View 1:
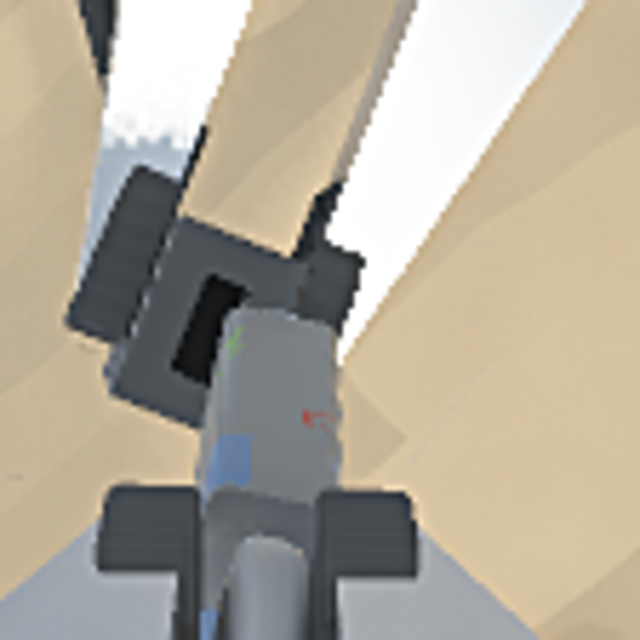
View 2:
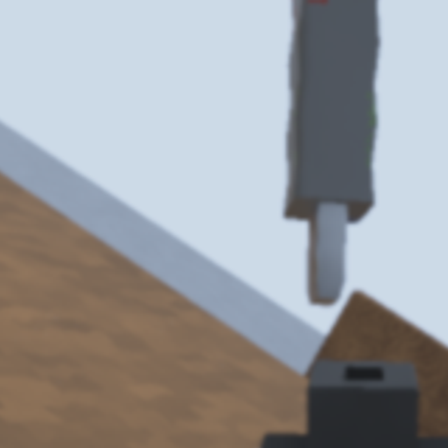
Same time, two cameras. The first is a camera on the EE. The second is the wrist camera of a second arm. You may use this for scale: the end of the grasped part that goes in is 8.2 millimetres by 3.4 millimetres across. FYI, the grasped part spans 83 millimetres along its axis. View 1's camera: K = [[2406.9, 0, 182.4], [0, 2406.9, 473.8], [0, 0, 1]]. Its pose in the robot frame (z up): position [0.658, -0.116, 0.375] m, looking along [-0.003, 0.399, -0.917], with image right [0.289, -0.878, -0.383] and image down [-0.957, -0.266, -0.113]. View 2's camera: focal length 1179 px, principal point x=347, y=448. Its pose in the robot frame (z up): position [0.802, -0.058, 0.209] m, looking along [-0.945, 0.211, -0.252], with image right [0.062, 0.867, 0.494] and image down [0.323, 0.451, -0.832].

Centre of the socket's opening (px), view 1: x=211, y=331
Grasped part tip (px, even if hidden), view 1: x=271, y=351
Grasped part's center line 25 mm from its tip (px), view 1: x=265, y=448
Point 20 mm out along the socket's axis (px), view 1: x=228, y=342
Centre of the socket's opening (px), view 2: x=363, y=373
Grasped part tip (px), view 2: x=324, y=302
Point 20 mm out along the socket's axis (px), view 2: x=368, y=198
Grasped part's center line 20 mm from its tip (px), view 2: x=330, y=128
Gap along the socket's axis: 8.2 mm
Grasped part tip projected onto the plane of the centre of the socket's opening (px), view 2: x=323, y=373
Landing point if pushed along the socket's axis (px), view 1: x=263, y=346
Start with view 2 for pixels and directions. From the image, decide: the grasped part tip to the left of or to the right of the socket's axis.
Left
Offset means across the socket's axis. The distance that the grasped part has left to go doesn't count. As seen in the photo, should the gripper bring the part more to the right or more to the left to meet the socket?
It should bring it more to the right.
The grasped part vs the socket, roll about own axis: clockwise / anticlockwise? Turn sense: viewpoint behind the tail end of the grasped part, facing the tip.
Anticlockwise
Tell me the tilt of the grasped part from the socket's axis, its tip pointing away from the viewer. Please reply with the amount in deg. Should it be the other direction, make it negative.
-15
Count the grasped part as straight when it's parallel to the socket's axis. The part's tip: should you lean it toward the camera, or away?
away
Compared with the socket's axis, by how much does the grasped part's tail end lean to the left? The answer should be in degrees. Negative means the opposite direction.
-1
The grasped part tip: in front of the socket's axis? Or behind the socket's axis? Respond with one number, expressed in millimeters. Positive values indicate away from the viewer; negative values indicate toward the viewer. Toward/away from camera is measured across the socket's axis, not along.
-0.3
